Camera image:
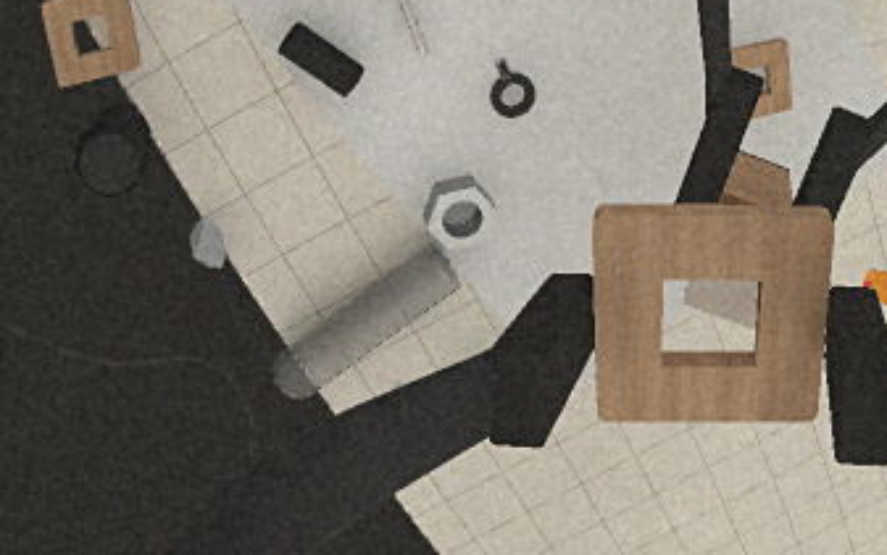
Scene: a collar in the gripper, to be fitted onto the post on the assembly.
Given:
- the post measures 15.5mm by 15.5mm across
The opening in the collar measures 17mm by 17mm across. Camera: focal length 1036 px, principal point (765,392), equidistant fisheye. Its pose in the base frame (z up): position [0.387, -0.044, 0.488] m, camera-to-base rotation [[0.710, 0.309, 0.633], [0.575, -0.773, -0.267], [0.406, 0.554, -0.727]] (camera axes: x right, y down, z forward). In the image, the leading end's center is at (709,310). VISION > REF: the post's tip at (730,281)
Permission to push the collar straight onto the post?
Not yet. Swing the collar's tail end 5 deg left and 11 deg up in the image, pivoting on its leading end. Turn it 18 deg clockwise, as seen from its tail end. Shift the collar 3.2 mm right. Then guide it straight on.

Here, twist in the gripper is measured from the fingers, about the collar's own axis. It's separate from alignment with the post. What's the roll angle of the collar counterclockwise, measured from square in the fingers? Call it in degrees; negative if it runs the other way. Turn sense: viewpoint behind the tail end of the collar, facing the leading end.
-1

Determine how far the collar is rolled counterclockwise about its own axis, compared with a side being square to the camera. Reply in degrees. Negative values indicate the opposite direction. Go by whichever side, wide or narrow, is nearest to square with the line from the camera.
-6

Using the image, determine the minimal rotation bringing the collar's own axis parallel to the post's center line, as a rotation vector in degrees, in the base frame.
[-5, -10, -3]

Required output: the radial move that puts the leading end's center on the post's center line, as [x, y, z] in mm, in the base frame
[2.2, 2.0, 1.3]

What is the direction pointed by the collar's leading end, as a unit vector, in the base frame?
[0.32, 0.12, -0.94]

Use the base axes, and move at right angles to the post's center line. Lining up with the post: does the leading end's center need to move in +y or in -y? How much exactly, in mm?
+y, 2.0 mm

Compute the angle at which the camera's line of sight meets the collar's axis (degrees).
27 deg

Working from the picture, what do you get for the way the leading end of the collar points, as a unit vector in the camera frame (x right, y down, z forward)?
[-0.09, -0.52, 0.85]

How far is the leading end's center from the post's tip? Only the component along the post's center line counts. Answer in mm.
Unclear from nearly end-on: about 11 to 33 mm. A side view would settle it.

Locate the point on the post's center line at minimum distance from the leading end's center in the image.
(727,309)

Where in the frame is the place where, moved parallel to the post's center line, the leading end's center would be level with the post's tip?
(714,282)
